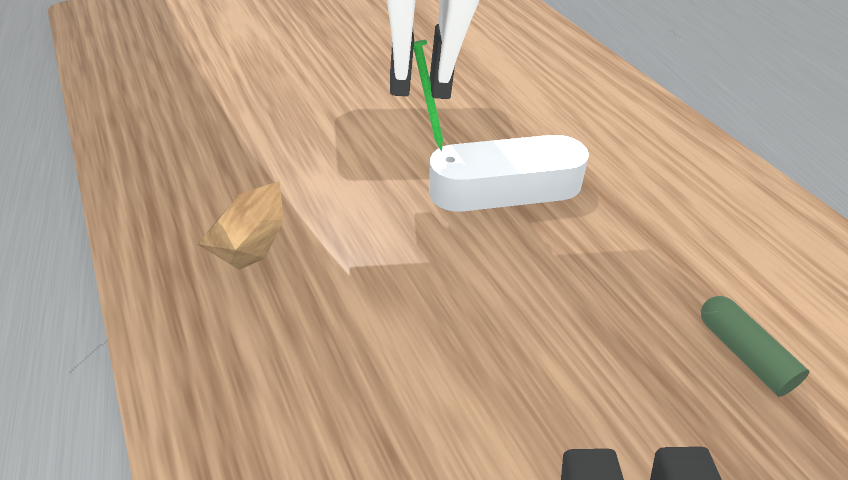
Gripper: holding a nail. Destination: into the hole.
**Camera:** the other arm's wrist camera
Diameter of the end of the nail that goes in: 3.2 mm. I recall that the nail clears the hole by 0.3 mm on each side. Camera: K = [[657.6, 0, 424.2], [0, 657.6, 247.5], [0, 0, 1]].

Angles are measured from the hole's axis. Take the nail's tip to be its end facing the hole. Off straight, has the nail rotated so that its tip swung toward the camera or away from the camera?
Toward the camera

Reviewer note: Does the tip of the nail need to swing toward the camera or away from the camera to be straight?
The tip needs to swing 17° away from the camera.

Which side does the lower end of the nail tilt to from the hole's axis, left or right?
Right

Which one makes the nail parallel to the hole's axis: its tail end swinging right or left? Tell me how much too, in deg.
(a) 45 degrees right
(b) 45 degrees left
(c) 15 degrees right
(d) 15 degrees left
c

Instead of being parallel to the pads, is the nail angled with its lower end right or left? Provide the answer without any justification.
Right

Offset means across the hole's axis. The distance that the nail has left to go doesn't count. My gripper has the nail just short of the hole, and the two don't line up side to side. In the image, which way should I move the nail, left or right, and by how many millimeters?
Right, 4 mm

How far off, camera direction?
2 mm too close to the camera.
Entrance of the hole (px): [450, 159]
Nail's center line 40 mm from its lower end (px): [417, 43]
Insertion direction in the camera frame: [-0.02, 0.71, 0.70]
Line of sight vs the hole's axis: 53 degrees
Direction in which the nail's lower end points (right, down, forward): [0.22, 0.87, 0.43]
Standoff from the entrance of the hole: 6 mm
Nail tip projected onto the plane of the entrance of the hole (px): [440, 163]
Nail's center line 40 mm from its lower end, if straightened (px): [445, 52]
